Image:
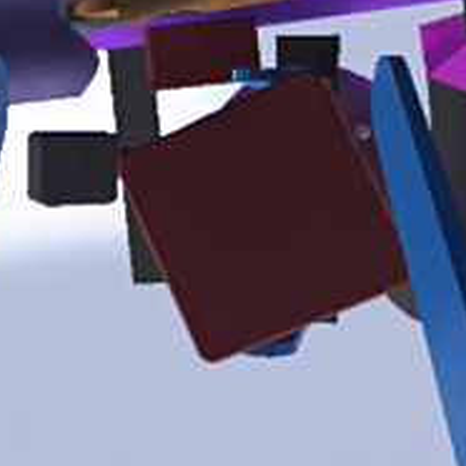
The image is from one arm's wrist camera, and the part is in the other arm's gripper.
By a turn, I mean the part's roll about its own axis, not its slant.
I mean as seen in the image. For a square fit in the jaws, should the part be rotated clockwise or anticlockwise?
Clockwise

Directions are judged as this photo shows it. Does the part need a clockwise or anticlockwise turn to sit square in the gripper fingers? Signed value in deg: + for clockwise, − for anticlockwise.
26

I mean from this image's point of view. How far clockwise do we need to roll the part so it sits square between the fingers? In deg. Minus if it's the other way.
26
